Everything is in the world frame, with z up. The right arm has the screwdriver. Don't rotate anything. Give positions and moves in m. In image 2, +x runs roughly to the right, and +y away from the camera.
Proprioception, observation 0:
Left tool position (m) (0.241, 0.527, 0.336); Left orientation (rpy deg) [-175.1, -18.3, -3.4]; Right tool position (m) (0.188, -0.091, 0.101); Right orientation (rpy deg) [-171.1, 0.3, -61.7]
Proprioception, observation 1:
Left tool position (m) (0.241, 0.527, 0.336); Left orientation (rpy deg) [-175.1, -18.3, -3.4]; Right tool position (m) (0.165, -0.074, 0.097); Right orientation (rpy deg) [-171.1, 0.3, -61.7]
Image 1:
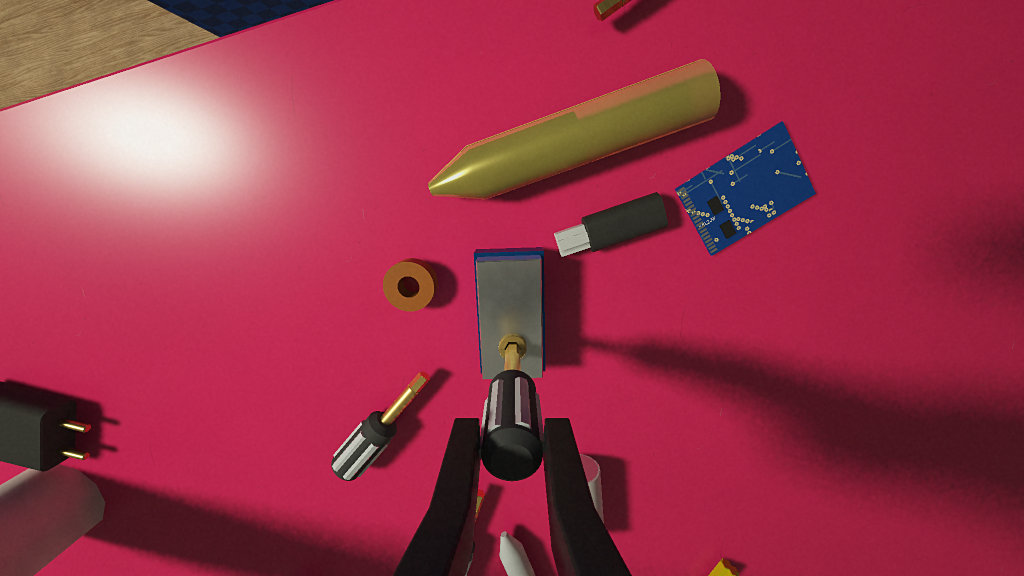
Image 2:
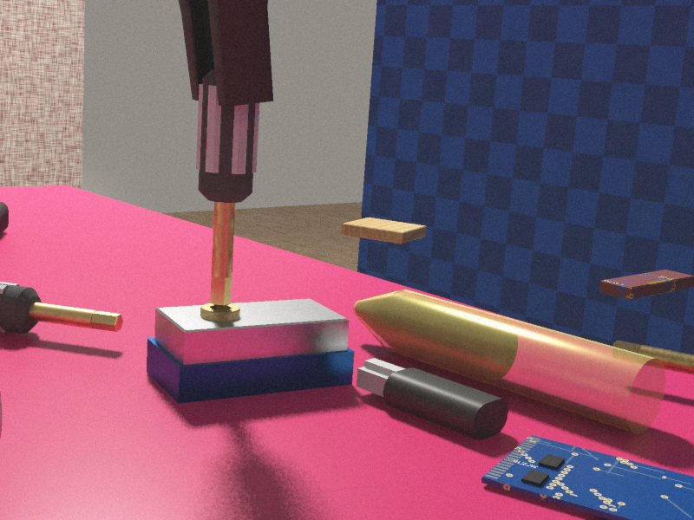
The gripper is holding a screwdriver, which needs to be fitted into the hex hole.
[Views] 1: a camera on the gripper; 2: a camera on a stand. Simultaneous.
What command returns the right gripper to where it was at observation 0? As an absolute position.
(0.188, -0.091, 0.101)
